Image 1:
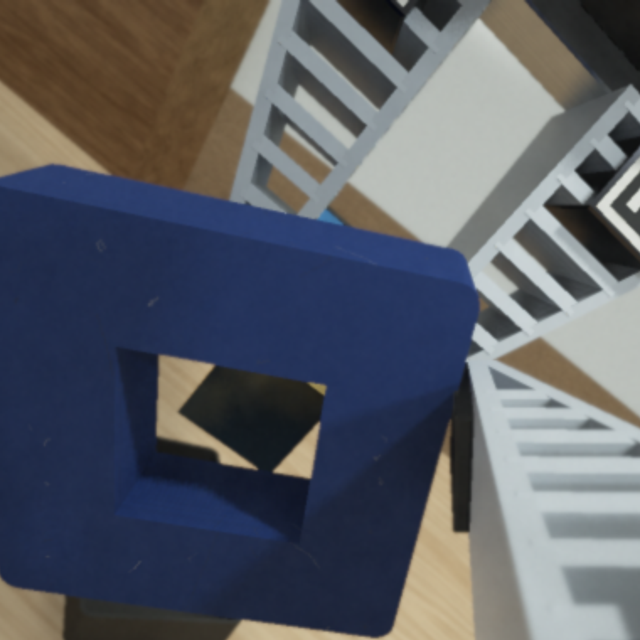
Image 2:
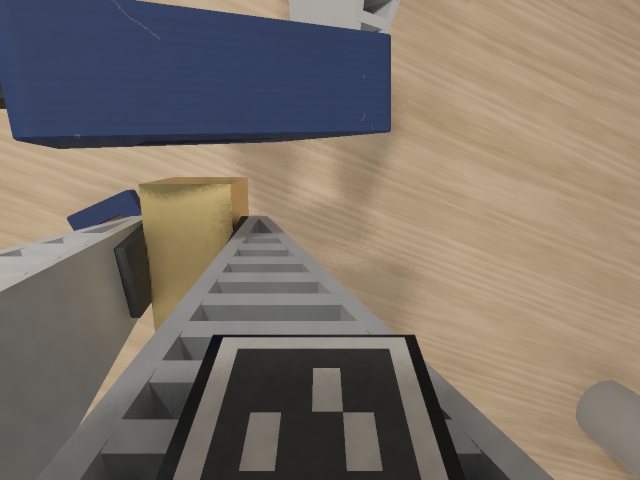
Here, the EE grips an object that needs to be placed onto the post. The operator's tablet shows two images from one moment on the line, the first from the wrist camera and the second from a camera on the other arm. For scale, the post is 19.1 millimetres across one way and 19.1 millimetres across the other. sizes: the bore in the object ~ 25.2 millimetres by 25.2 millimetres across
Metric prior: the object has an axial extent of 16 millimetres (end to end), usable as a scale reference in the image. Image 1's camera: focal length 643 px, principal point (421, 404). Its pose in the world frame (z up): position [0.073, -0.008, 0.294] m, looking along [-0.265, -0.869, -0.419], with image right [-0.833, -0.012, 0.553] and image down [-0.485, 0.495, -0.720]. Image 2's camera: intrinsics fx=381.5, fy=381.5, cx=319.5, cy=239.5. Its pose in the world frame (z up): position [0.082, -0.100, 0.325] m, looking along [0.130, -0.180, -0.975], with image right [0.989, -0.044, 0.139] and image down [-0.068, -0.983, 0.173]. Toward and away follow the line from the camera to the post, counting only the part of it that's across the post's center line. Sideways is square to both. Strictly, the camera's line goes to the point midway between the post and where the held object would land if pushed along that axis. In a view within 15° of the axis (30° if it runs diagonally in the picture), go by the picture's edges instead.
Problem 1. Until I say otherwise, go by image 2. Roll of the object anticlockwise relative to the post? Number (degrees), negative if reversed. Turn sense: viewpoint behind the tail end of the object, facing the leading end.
29
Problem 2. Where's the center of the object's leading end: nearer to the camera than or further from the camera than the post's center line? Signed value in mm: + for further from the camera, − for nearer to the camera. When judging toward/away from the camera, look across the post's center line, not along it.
-5.9
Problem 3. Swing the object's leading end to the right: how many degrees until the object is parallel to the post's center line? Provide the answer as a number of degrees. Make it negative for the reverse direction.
-2
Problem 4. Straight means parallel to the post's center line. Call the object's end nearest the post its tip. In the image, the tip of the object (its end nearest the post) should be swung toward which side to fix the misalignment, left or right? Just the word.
left
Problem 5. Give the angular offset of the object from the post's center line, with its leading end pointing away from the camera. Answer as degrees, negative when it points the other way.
-1
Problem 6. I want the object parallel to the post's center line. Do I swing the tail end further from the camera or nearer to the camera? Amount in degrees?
nearer, 1°
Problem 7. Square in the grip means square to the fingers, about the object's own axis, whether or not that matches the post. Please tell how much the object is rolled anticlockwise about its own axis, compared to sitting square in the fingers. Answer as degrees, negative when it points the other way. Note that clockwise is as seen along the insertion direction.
-12
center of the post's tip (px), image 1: (256, 408)
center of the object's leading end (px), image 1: (243, 397)
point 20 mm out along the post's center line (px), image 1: (222, 470)
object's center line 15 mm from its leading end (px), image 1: (217, 448)
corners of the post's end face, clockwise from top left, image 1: (241, 332), (335, 404), (268, 476), (176, 412)
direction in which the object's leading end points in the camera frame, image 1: [-0.02, -0.46, 0.89]
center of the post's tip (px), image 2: (198, 180)
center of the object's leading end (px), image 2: (204, 141)
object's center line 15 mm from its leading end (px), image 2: (196, 66)
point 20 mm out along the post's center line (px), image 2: (191, 88)
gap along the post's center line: 8.6 mm
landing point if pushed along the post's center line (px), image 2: (207, 182)
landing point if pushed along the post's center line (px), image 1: (256, 375)
